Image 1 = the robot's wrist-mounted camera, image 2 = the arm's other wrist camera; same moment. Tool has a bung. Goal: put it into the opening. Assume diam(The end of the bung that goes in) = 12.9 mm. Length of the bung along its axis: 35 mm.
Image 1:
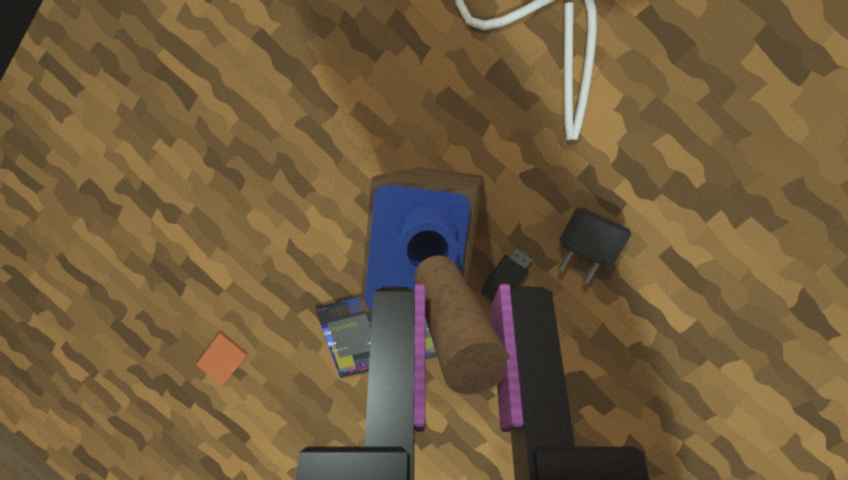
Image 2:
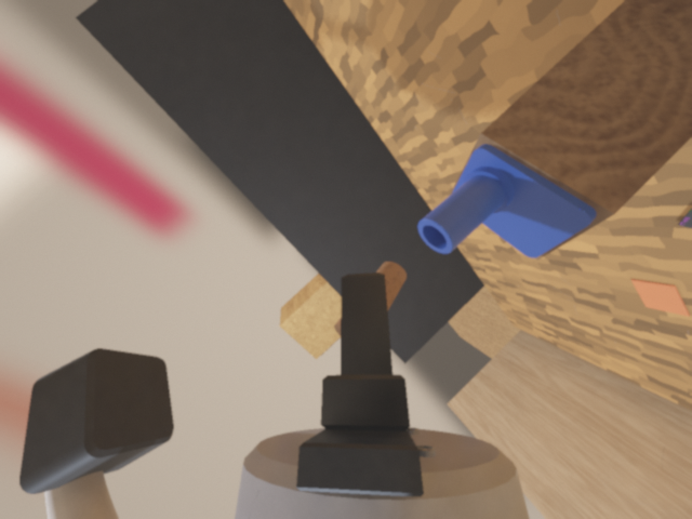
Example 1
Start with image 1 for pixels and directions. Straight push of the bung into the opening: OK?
Not yet. Swing the bung's tail end 12° left and 16° up in the image, pivoting on its tip. Move the bung 1.9 mm left. Then guide it straight in.
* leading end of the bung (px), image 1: [435, 274]
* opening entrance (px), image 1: [427, 250]
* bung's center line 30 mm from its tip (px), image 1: [470, 353]
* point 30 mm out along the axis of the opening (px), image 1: [428, 278]
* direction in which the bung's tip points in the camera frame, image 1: [-0.21, -0.47, 0.86]
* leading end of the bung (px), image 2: [394, 271]
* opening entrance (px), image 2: [434, 237]
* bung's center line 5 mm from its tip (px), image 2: [388, 279]
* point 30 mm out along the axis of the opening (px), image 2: [387, 279]
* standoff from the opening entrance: 25.9 mm
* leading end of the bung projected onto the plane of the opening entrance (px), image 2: [435, 235]
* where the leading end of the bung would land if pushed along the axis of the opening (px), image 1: [433, 251]

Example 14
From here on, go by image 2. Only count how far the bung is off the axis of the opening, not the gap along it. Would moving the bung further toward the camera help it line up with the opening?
No

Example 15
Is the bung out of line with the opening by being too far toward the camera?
Yes
